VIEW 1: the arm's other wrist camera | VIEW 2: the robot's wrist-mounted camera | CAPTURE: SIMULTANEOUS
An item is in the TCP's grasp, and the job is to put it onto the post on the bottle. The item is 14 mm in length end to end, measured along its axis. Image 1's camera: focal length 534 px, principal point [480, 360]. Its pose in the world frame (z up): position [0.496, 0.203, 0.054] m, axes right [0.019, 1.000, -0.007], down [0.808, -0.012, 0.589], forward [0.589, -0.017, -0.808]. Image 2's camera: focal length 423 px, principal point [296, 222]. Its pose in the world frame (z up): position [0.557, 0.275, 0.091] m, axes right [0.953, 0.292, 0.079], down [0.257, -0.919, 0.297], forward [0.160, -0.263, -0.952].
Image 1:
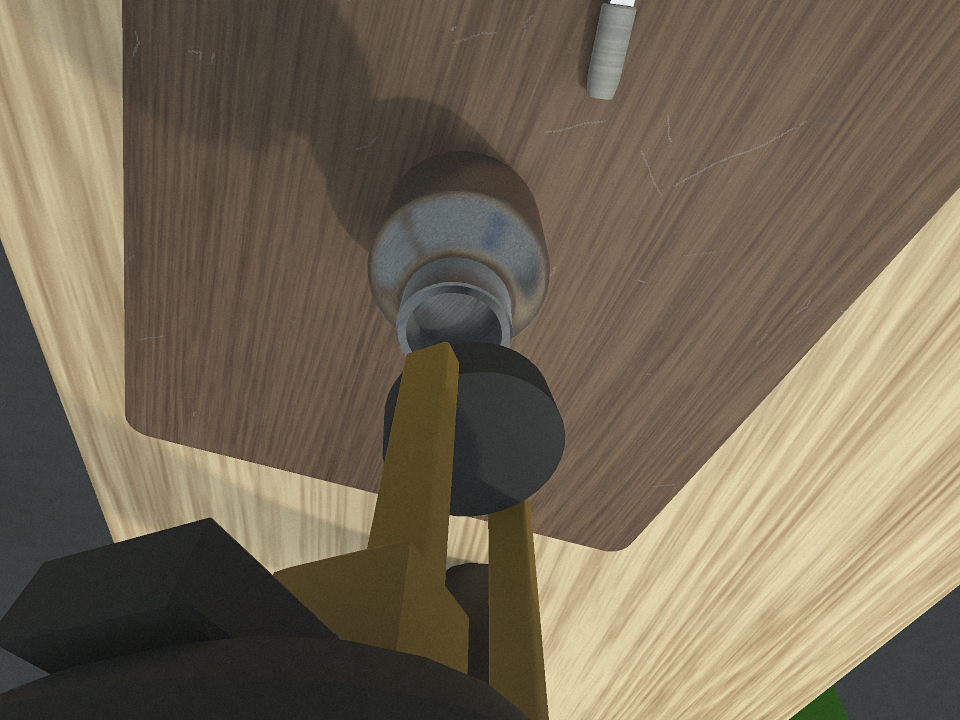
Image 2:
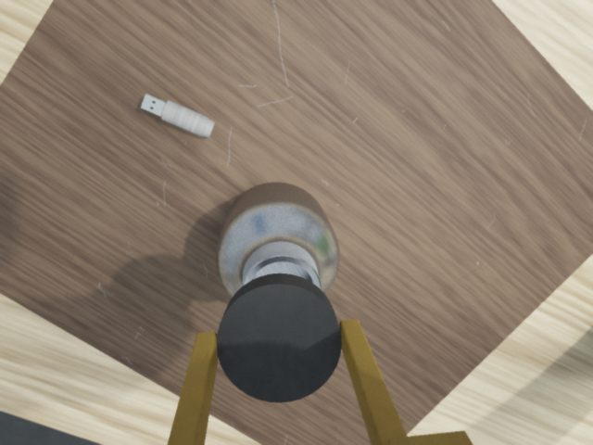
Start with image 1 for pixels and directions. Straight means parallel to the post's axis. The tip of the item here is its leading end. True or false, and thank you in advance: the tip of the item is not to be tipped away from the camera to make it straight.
True
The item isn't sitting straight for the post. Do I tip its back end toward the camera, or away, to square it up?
Away
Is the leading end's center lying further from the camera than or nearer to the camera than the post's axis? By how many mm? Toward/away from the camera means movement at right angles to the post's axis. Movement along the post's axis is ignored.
nearer, 5.2 mm
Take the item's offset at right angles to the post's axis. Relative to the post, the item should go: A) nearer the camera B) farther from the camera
B
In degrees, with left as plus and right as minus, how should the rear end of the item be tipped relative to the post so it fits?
+7°
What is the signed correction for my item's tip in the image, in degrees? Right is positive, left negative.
7°
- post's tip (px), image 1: [453, 335]
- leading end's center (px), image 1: [469, 414]
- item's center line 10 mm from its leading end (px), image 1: [473, 440]
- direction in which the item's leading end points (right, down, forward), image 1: [-0.13, -0.50, 0.86]
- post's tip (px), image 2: [281, 292]
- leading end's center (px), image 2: [279, 328]
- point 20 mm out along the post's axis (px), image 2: [284, 313]
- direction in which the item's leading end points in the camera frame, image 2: [-0.03, -0.14, 0.99]
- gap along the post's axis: 43.0 mm
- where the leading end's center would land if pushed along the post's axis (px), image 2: [275, 278]
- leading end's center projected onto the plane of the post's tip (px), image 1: [472, 322]
